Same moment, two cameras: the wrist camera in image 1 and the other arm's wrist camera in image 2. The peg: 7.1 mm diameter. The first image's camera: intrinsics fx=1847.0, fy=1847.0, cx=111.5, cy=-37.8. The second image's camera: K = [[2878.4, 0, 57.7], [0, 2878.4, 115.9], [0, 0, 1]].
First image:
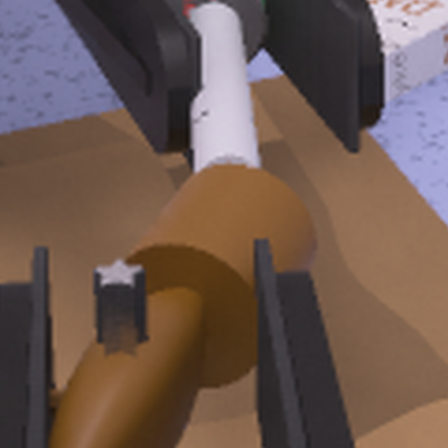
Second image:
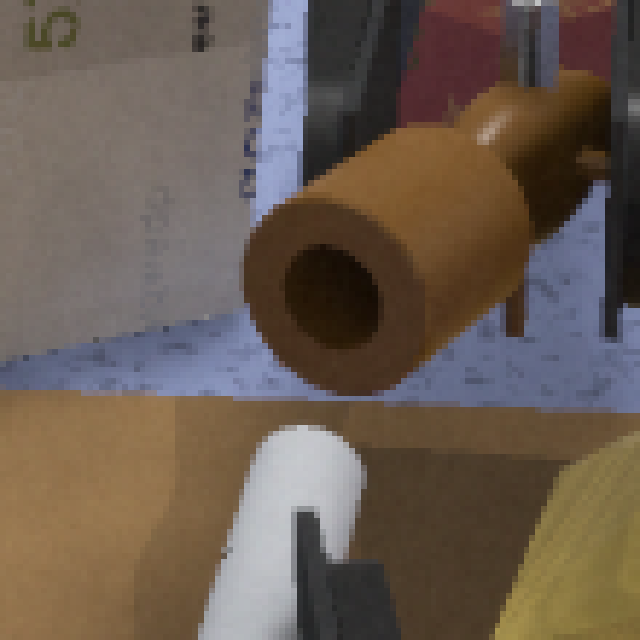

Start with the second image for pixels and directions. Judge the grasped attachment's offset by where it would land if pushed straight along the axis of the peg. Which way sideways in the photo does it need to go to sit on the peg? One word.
right
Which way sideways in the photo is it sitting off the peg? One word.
left
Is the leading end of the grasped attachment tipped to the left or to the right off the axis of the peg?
left
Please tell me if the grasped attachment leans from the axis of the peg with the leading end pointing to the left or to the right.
left
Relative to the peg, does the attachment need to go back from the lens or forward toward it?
Back from the lens, 3.4 mm.
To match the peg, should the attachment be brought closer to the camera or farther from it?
Farther
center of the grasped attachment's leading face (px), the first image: (243, 230)
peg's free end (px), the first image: (228, 186)
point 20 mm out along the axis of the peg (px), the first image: (237, 277)
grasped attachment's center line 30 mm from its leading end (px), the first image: (128, 404)
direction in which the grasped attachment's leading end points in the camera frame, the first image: [0.38, -0.35, 0.85]
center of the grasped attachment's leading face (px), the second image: (332, 298)
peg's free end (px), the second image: (307, 475)
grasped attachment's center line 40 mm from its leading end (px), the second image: (578, 121)
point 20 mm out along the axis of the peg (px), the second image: (347, 331)
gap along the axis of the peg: 17.6 mm
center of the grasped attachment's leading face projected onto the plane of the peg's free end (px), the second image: (295, 422)
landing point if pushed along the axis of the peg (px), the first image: (235, 153)
